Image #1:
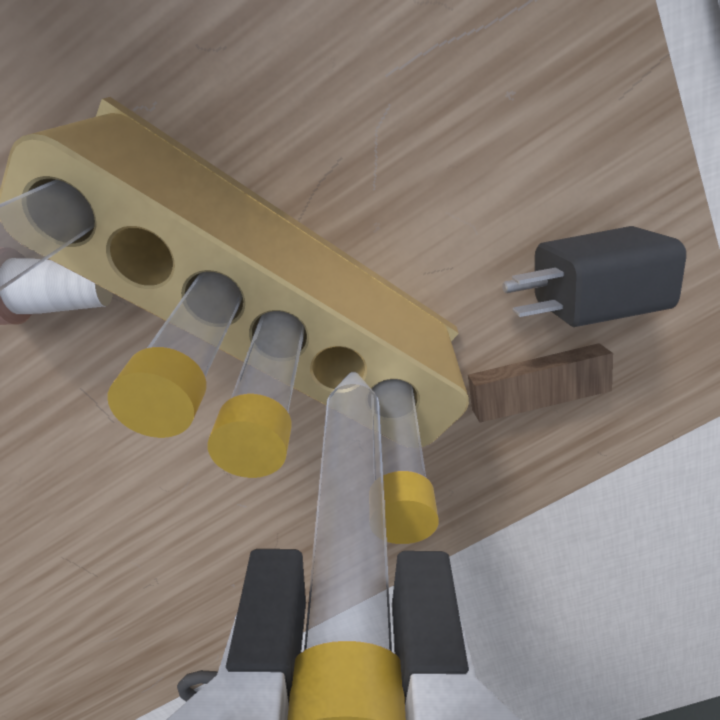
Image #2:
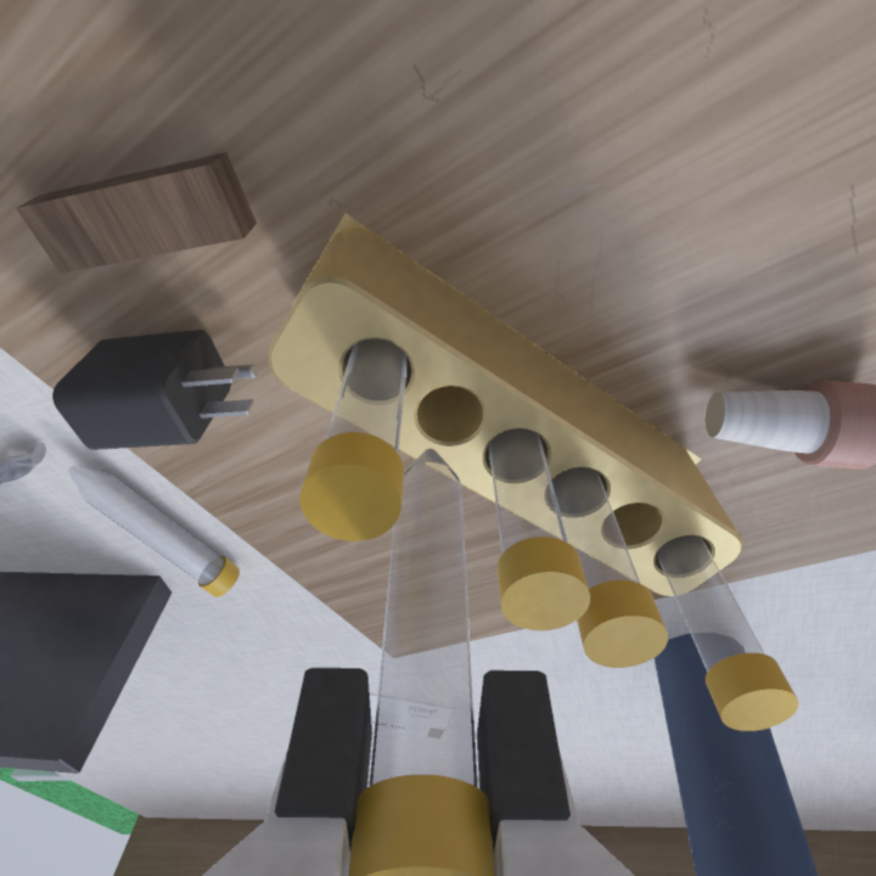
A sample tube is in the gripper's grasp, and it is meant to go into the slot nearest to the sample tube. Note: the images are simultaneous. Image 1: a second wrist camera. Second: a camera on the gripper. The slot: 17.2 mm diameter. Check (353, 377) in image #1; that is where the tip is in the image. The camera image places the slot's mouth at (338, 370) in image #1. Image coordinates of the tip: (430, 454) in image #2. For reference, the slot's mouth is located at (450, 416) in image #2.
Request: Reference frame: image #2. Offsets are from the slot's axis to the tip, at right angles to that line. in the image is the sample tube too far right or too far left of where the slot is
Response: too far left

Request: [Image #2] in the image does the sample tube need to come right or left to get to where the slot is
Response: right

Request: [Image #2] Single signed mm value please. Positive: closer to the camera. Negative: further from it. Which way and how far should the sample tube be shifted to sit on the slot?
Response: 4.6

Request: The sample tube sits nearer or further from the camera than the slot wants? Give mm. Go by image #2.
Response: Further, 4.6 mm.
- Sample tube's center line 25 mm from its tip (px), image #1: (352, 434)
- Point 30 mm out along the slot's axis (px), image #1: (334, 433)
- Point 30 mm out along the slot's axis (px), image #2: (452, 490)
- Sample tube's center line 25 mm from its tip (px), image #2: (428, 523)
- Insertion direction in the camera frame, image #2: [0.00, -0.56, 0.83]
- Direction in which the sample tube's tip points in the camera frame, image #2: [0.00, -0.56, 0.83]
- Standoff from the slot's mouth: 10.3 mm
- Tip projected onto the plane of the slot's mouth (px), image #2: (430, 431)
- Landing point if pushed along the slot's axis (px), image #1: (353, 358)
